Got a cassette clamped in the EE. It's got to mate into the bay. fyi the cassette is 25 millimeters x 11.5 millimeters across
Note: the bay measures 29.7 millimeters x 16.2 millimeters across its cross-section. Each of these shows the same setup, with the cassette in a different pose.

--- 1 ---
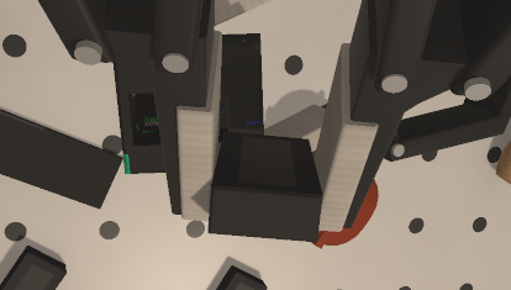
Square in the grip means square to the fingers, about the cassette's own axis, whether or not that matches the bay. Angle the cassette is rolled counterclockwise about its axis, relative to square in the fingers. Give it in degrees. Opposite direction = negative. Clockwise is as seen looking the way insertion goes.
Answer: 0
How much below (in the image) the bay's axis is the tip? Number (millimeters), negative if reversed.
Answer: 8
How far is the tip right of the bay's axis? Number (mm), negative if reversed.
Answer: 26
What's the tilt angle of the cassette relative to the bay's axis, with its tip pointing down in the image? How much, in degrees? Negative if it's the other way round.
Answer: 1
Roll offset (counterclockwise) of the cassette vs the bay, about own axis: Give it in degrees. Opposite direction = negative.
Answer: -7
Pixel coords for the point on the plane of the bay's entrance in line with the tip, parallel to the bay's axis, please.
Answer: (264, 144)

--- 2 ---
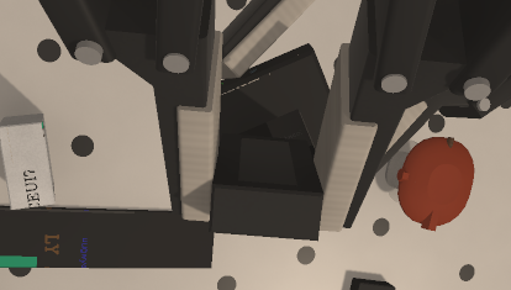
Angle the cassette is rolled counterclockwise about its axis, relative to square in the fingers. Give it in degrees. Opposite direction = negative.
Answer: 0
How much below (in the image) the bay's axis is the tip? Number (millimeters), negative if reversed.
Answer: 0
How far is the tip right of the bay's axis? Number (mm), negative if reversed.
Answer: 0
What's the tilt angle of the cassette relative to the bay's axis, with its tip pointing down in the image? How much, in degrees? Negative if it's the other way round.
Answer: 0
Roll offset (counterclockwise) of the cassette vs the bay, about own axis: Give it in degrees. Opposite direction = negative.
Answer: -28
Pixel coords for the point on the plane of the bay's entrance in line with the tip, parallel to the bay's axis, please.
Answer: (262, 152)

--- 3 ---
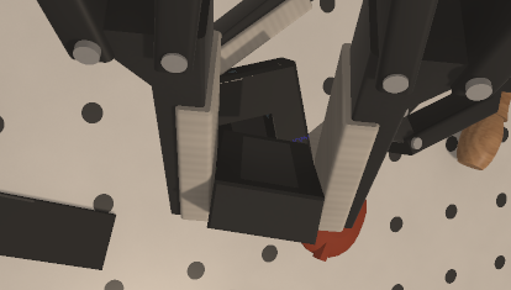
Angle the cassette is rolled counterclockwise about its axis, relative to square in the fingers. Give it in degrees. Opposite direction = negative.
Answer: -5
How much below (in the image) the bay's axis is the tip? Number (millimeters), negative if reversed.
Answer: -1
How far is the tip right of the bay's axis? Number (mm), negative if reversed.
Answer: 7
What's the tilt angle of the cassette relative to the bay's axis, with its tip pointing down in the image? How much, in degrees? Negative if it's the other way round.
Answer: -2
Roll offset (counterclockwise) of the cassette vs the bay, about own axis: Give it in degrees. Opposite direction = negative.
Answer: -21
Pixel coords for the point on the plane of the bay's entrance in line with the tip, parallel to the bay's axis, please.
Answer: (252, 144)
